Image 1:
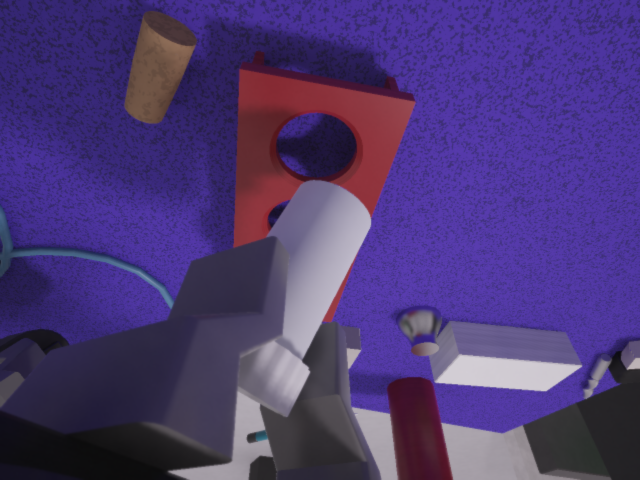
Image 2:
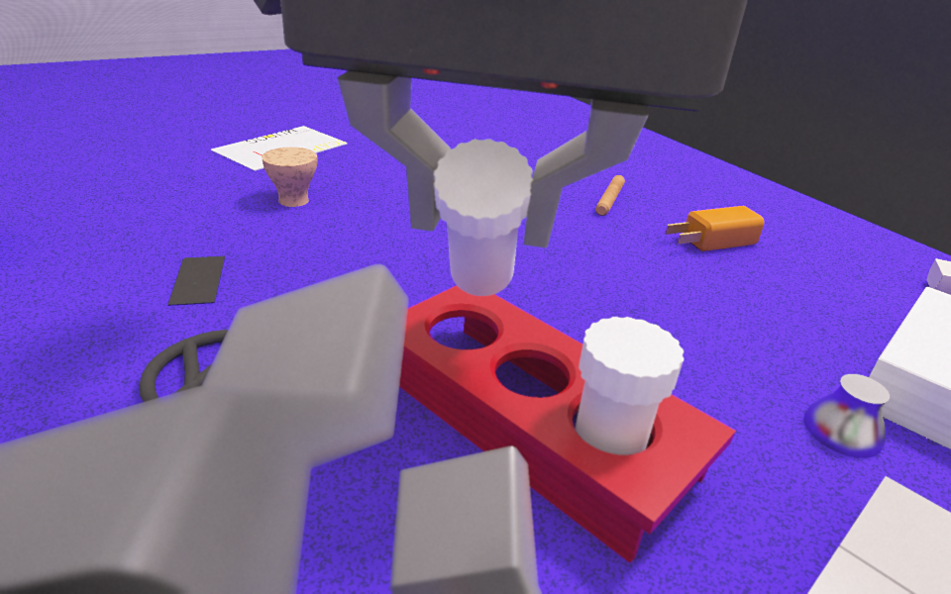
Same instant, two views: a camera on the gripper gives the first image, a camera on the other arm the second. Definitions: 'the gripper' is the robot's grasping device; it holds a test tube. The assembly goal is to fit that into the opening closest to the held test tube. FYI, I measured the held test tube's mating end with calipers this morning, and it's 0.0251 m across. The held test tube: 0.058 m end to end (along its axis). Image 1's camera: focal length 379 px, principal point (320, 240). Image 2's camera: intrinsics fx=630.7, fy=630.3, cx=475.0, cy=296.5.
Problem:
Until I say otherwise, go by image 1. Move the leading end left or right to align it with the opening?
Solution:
Left
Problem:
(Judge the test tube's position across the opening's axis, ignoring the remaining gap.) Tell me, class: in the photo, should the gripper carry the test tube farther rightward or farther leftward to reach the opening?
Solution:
It should carry it farther leftward.
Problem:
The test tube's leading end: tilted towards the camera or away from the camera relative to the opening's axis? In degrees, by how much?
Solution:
14° towards
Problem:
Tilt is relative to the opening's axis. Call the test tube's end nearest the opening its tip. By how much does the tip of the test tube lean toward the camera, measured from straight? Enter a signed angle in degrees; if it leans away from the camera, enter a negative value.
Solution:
14°
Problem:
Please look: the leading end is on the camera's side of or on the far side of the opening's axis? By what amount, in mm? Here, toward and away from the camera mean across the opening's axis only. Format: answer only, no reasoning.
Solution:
2.9 mm to the far side
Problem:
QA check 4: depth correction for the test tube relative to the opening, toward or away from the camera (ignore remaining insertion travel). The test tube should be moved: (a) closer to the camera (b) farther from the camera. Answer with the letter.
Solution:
a
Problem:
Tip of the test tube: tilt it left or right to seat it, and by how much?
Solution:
Left by 27°
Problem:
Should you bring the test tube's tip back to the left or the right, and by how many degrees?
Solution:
The left, 27°
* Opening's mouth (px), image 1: (316, 153)
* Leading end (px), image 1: (334, 207)
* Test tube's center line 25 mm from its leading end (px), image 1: (296, 272)
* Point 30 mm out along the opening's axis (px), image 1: (315, 210)
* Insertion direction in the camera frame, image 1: [0.00, -0.72, 0.70]
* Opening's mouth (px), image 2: (464, 325)
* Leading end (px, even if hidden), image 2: (482, 269)
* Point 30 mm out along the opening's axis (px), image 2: (468, 262)
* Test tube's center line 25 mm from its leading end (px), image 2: (482, 235)
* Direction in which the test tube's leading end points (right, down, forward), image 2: [0.00, 0.46, 0.89]
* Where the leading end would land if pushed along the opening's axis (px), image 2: (477, 321)
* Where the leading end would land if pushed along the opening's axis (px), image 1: (332, 160)
